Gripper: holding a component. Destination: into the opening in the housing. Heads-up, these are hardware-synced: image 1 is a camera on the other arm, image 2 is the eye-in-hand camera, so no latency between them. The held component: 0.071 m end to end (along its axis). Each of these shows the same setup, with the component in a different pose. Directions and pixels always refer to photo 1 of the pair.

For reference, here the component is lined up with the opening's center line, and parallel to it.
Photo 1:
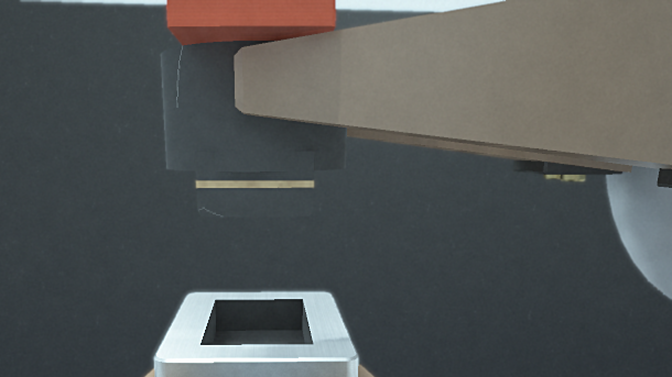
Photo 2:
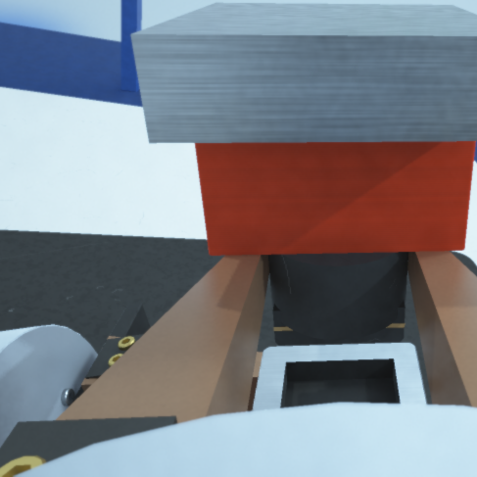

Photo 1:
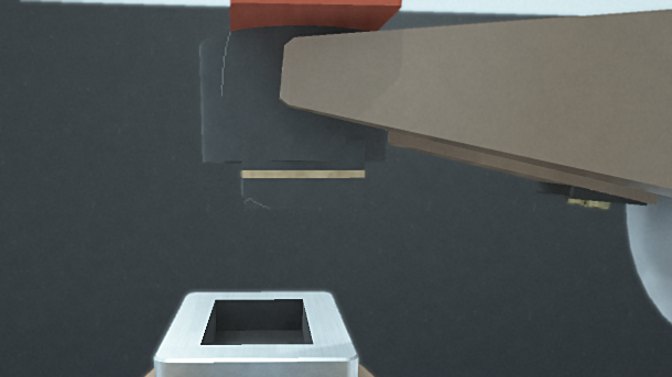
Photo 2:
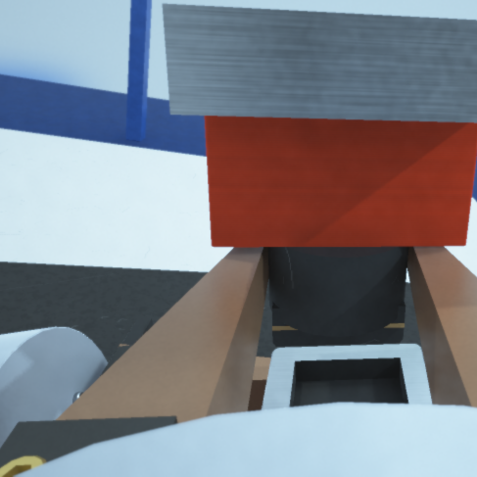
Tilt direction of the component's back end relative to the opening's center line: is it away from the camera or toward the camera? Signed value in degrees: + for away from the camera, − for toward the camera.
2
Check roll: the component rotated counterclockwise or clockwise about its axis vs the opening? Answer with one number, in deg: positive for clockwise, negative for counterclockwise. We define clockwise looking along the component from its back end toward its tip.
-3
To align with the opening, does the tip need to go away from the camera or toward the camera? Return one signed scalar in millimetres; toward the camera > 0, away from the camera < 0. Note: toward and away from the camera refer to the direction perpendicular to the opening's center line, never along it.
-2.9
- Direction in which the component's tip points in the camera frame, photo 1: [0.00, 0.97, 0.24]

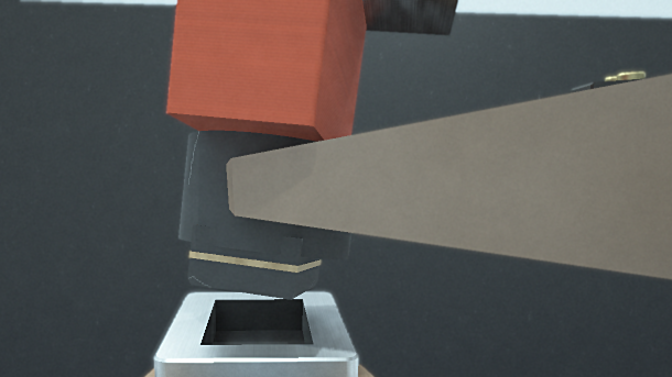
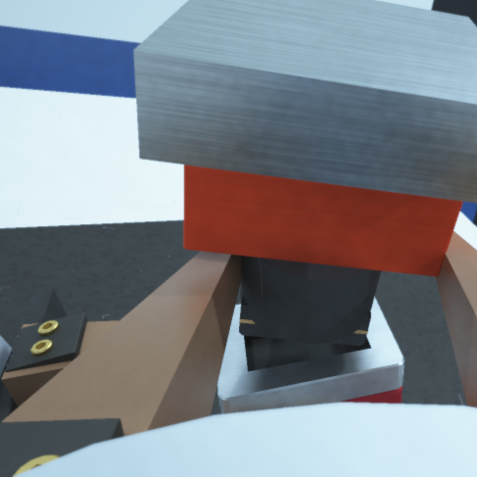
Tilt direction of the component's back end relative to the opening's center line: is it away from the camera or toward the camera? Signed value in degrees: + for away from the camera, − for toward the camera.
7
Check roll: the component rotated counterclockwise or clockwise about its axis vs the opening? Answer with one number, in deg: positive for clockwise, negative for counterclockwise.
13
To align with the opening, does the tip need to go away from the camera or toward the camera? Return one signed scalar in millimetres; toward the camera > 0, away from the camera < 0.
0.0
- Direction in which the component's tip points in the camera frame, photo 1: [-0.12, 0.98, 0.15]
